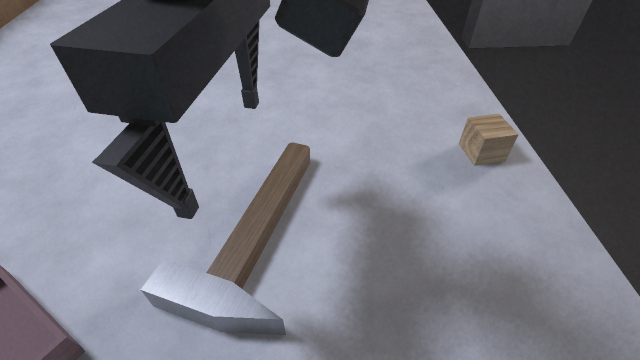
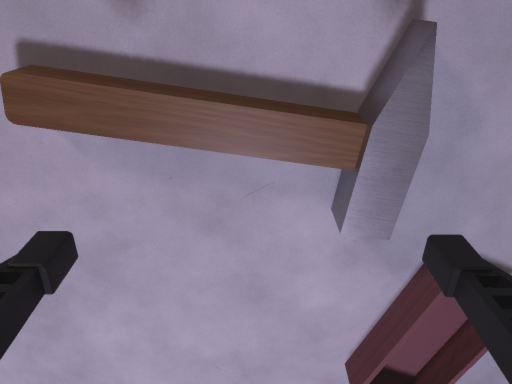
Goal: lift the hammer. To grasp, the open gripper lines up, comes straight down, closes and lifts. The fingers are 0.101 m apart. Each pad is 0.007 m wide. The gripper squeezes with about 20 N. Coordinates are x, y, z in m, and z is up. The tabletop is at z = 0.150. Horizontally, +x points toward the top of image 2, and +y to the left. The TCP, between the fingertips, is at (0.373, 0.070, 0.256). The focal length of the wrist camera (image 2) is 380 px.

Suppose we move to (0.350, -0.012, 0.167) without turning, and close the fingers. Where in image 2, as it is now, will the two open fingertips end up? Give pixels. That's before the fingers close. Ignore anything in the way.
(313, 181) and (504, 183)

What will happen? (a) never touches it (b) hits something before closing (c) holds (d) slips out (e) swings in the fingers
c

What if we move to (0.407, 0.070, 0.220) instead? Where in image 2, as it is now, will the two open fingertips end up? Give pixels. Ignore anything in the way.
(98, 97) and (402, 101)

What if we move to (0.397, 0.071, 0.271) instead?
(22, 197) and (466, 201)

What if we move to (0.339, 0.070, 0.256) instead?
(98, 329) and (403, 330)

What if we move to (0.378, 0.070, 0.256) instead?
(72, 232) and (428, 235)

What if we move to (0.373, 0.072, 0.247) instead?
(80, 228) and (405, 231)

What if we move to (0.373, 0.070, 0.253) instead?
(81, 238) and (419, 241)
